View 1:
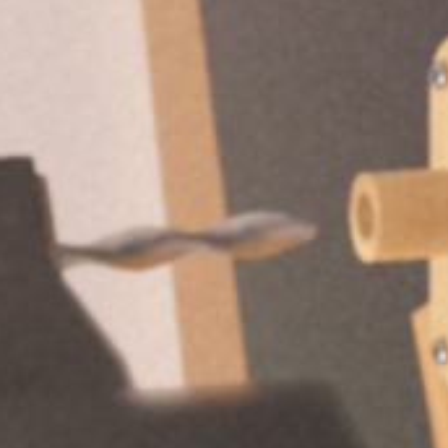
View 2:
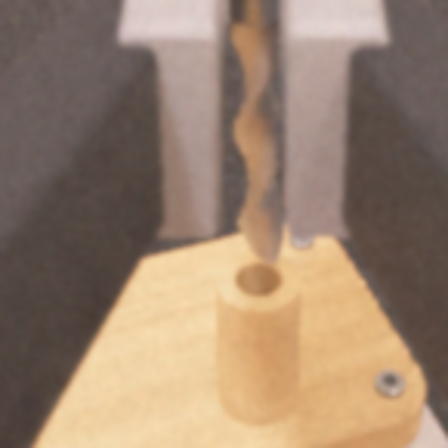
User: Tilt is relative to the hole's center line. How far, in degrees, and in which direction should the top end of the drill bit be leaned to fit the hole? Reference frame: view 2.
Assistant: 2° to the right

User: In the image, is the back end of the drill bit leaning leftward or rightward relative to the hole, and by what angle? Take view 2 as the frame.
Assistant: Leftward, 2°

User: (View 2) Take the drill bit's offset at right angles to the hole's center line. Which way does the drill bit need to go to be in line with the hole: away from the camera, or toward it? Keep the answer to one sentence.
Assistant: It needs to go away from the camera.

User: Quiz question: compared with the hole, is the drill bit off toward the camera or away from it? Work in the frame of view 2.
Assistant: Toward it

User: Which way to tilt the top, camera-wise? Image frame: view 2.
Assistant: Away from the camera.

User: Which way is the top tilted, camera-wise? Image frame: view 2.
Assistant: Toward the camera.

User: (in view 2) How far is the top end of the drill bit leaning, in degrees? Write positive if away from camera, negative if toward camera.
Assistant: -2°
